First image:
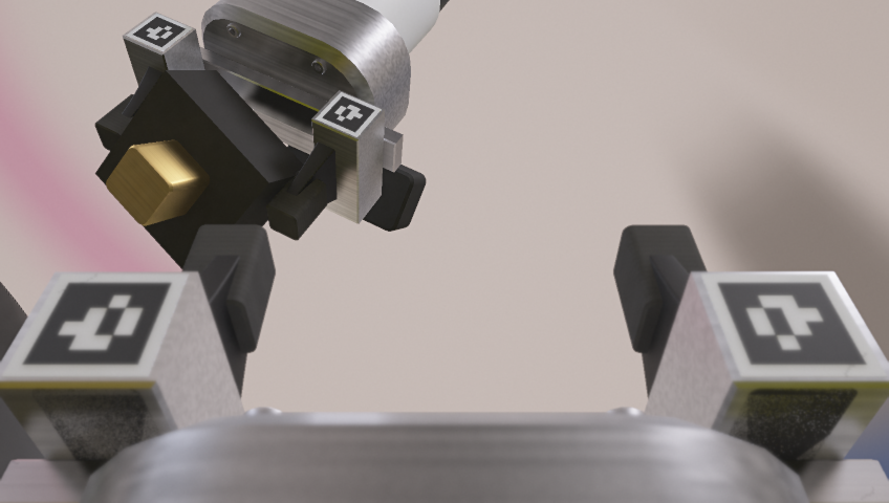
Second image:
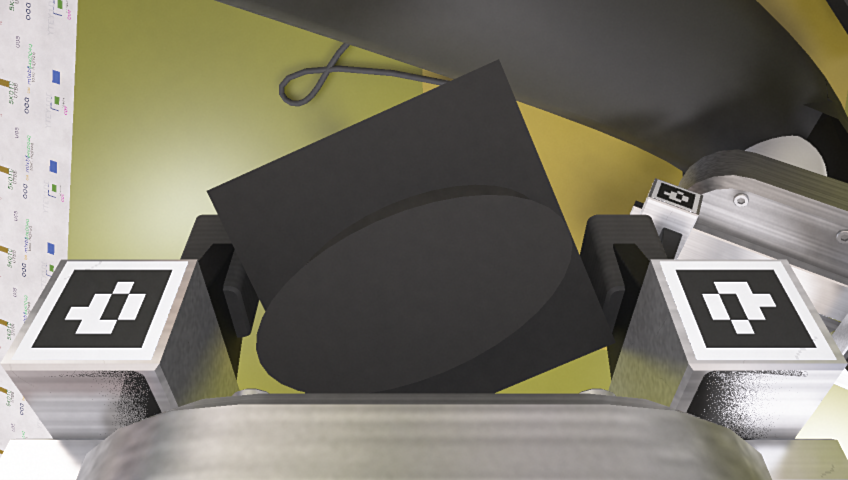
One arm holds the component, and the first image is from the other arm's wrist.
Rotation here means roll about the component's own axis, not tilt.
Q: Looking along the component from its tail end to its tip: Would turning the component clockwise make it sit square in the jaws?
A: Yes
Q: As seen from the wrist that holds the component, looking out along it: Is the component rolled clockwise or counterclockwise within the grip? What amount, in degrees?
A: 24° counterclockwise
